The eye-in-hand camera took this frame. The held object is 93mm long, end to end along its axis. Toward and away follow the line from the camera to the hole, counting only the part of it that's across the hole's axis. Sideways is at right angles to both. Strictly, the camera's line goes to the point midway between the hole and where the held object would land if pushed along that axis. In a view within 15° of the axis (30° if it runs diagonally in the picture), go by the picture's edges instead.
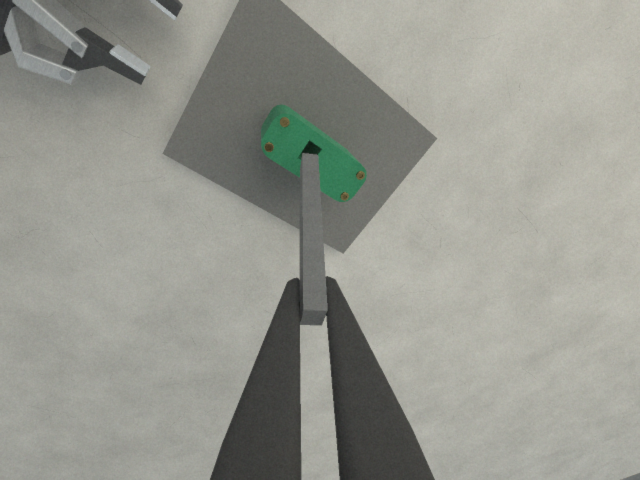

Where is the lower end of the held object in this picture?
(308, 162)
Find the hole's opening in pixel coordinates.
(309, 153)
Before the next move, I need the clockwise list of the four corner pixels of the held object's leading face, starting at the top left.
(302, 152), (318, 154), (314, 172), (299, 170)
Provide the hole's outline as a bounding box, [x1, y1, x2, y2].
[297, 140, 321, 166]
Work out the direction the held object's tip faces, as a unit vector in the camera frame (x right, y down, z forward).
[-0.04, -0.76, 0.65]
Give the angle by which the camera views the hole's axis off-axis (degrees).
16 deg
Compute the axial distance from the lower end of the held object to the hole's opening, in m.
0.0119 m
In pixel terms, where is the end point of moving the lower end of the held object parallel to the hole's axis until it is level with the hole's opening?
(306, 156)
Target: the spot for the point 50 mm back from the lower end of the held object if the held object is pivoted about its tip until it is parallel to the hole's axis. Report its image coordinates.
(324, 196)
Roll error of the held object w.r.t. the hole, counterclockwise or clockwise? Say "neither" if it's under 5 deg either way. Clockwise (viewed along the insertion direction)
Counterclockwise
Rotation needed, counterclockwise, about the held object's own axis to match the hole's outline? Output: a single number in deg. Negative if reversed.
-28
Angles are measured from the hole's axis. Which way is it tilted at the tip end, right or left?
right
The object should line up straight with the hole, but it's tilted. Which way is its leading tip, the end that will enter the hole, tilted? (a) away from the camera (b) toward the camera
b
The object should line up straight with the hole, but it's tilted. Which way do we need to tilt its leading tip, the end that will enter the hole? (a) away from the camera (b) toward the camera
a
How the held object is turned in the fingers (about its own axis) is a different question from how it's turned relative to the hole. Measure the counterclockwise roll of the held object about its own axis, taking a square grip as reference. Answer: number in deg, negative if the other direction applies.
-10
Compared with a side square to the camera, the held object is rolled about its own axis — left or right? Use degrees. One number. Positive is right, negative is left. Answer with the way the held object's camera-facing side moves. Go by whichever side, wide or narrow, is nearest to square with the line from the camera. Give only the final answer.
9
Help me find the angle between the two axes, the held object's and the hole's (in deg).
21 deg
